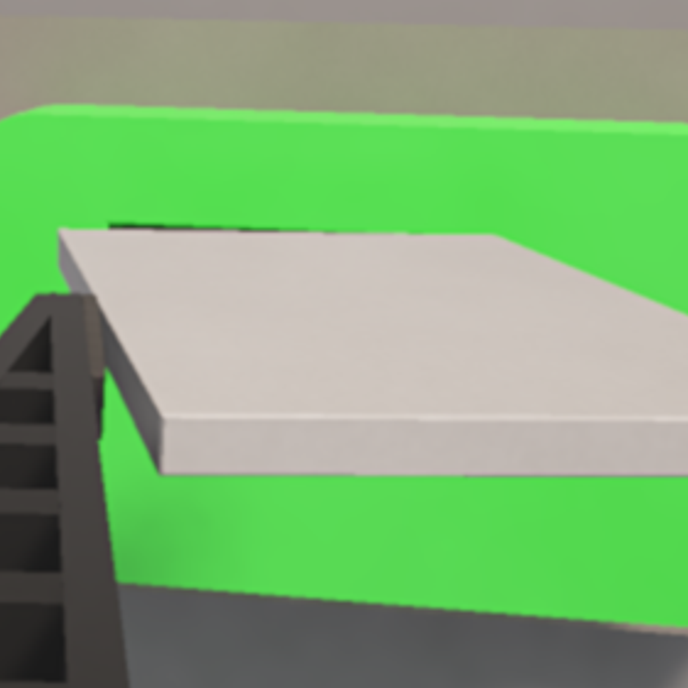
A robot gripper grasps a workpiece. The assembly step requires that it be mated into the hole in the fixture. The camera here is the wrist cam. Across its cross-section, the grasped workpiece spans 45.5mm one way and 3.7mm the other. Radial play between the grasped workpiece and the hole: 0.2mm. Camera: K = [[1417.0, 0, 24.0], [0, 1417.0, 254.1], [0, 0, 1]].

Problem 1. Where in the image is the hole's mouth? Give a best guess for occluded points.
(282, 246)

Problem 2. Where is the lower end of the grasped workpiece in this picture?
(277, 249)

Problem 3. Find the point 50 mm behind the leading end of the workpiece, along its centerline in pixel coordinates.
(454, 377)

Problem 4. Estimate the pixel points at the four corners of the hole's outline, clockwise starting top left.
(107, 223), (464, 239), (462, 270), (106, 254)

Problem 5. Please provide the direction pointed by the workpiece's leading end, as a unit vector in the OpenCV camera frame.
[-0.07, -0.18, 0.98]

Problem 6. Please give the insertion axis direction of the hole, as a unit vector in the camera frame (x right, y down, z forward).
[0.15, -0.14, 0.98]

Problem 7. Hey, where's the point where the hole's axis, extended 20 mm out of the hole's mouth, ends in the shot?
(286, 270)

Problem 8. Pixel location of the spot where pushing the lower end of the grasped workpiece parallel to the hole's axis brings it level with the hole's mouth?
(269, 207)

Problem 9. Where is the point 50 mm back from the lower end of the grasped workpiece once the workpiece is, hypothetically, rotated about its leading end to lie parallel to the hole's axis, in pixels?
(295, 351)

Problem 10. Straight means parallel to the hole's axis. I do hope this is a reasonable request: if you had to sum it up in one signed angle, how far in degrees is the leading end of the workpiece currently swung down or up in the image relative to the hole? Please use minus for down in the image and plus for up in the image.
+2°

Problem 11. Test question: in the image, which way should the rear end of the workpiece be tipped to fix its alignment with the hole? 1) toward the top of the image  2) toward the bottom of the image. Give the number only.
1

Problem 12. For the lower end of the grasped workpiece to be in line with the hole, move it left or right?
Right

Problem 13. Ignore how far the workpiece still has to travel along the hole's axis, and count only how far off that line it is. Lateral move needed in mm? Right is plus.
1.7 mm

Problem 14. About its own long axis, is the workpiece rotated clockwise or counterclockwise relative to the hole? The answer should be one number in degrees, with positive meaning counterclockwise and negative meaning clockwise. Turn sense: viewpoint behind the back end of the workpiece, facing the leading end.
0

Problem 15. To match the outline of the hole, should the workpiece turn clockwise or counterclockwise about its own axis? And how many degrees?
0°

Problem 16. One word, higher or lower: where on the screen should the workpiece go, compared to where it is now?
lower

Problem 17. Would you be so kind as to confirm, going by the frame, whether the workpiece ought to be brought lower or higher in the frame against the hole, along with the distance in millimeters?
Lower, 5.1 mm
